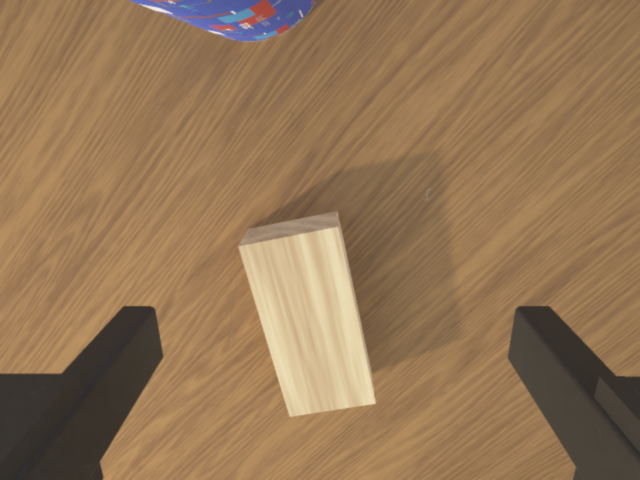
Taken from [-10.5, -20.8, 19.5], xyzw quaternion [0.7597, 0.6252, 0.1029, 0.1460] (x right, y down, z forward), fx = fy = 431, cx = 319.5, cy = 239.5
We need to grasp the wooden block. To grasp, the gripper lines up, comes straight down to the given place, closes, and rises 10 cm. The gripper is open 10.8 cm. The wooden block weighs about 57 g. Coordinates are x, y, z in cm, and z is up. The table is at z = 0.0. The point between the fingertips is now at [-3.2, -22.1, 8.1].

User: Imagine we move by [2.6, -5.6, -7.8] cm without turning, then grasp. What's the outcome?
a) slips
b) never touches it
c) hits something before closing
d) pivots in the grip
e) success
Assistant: c

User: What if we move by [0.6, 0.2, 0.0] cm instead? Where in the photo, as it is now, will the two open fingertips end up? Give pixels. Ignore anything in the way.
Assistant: [173, 347] and [519, 348]

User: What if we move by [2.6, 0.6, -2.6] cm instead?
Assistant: [220, 350] and [503, 351]

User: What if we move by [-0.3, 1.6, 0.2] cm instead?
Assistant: [204, 319] and [567, 319]

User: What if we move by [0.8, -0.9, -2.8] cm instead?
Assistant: [170, 314] and [457, 315]
